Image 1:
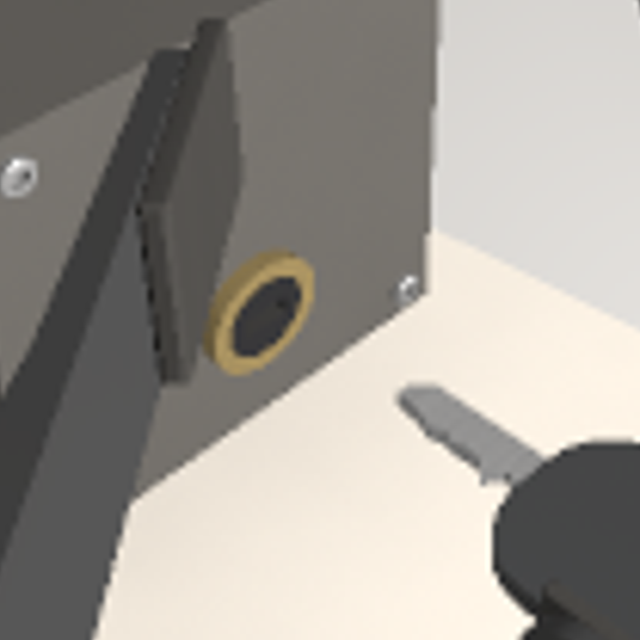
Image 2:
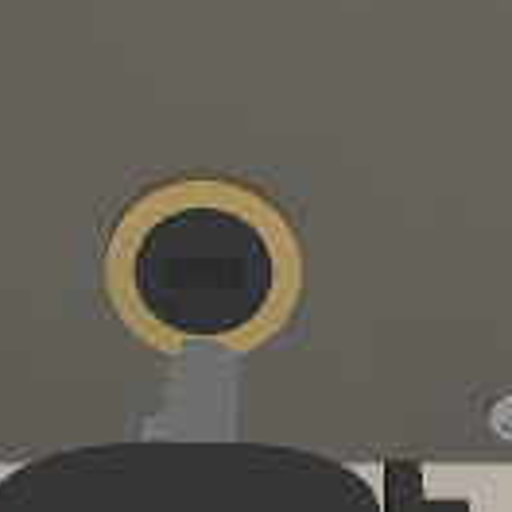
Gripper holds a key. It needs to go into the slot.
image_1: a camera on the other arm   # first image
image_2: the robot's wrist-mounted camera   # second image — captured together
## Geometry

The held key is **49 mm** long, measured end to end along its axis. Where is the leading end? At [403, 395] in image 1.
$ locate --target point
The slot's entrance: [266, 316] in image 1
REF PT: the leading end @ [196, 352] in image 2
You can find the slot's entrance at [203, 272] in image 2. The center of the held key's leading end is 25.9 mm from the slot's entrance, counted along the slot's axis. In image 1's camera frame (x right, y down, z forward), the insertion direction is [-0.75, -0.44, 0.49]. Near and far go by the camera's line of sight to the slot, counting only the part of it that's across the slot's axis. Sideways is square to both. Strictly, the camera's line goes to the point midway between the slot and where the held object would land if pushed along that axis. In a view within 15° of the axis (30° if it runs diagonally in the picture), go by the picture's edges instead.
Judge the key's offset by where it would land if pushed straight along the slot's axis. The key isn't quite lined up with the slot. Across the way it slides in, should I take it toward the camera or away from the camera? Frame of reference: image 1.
away
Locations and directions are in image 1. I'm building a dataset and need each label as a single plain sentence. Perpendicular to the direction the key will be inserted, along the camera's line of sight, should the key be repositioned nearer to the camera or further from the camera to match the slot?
It should be repositioned further from the camera.
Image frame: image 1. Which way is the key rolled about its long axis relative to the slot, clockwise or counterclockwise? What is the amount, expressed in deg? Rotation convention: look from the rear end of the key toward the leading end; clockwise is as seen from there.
0.0 deg
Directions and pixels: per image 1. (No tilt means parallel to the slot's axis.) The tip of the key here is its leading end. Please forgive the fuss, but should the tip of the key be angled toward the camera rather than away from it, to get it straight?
Yes
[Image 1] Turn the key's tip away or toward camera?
toward
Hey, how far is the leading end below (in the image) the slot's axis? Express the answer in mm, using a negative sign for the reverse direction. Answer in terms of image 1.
-2
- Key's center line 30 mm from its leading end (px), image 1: [583, 519]
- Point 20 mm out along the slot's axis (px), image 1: [369, 394]
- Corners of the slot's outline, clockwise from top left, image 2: [162, 257], [243, 257], [243, 287], [163, 287]
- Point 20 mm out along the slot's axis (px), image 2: [197, 366]
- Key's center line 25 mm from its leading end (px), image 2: [185, 483]
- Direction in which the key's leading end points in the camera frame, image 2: [0.00, -0.46, 0.89]
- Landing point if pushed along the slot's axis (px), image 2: [204, 231]
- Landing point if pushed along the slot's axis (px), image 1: [266, 294]
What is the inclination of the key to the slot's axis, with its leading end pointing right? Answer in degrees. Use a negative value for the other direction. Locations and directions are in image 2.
0.4
